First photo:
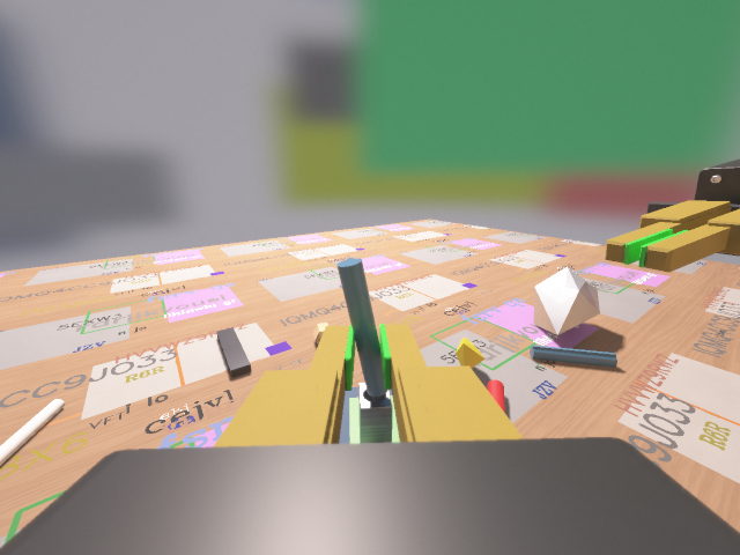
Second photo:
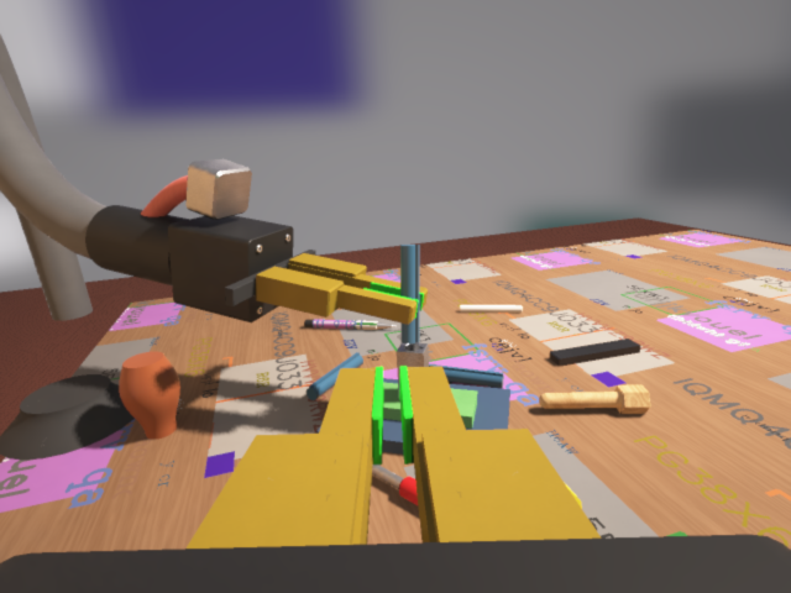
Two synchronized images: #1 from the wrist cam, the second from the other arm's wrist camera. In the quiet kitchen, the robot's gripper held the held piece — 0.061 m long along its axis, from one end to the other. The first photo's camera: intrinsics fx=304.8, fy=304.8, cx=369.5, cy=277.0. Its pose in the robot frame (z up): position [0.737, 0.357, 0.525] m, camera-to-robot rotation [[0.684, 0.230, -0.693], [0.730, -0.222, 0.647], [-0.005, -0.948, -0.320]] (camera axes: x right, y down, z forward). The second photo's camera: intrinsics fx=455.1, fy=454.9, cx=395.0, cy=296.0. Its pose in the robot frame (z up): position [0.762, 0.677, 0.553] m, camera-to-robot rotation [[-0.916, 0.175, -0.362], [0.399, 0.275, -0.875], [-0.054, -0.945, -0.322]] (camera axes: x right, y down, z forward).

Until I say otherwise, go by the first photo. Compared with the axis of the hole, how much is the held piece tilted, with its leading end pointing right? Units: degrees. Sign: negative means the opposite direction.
11
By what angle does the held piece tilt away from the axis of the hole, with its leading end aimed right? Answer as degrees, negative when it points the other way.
11
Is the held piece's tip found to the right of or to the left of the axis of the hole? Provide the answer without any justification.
Right
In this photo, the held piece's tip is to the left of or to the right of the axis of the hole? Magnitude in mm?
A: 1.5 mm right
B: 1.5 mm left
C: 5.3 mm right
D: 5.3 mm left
A
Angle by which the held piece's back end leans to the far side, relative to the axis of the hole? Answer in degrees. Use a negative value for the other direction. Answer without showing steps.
-1
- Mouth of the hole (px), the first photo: (374, 394)
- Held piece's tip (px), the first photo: (377, 388)
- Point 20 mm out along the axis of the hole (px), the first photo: (374, 356)
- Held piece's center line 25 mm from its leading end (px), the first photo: (367, 341)
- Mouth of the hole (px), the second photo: (412, 347)
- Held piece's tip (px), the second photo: (408, 341)
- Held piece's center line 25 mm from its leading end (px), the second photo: (408, 302)
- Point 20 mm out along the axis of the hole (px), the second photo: (411, 317)
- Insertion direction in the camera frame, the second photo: [0.05, 0.95, 0.32]
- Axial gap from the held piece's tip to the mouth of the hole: 4.2 mm
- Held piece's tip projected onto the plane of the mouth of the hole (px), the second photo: (409, 347)
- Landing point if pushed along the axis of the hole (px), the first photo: (377, 396)
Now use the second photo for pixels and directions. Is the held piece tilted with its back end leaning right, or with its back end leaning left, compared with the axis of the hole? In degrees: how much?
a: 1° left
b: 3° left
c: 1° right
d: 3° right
d
